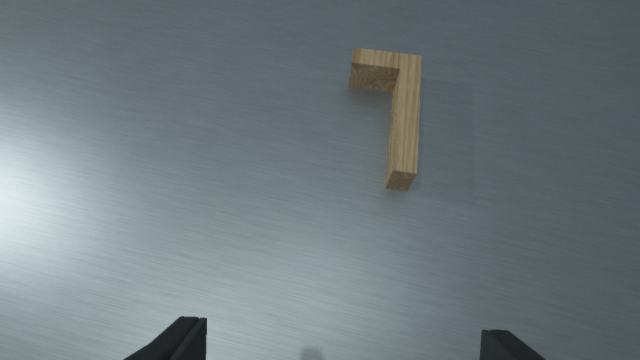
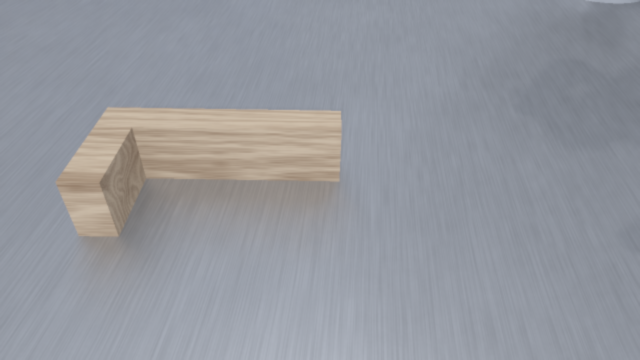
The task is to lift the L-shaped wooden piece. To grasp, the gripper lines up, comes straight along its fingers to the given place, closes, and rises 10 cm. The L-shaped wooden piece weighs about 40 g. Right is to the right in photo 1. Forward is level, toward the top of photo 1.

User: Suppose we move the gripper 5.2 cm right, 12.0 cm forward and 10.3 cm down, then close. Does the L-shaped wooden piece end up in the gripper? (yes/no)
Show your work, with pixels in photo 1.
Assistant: Open fingertips: (339, 167) and (463, 172)
Their height above the table: 1.8 cm
Way in: clear.
The fingers overlap it by 1.3 cm from their tips.
Width at the pads: 1.7 cm
Once gripped, the pads press on it head-on.
Weight: about 40 g
Center of mass: (395, 106)
The pads can hold that.
Answer: yes

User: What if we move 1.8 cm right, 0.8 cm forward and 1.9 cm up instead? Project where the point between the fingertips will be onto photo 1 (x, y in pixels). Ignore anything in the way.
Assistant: (410, 315)

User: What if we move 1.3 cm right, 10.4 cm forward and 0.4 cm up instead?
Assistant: (366, 84)

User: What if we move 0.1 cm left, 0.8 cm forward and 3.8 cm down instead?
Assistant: (332, 332)

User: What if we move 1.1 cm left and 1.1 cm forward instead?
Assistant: (308, 312)
